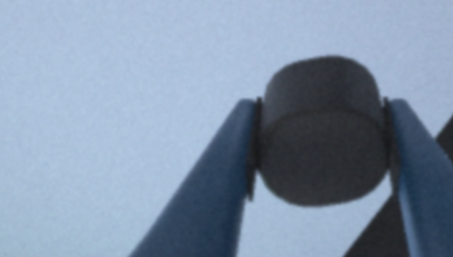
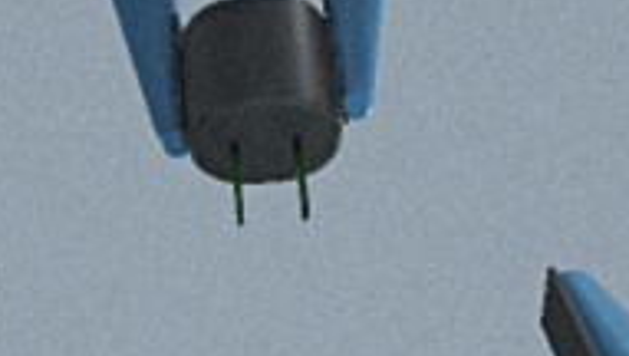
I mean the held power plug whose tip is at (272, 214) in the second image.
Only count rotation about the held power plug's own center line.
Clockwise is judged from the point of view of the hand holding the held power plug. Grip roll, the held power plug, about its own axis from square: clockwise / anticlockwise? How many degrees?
11.5 degrees anticlockwise
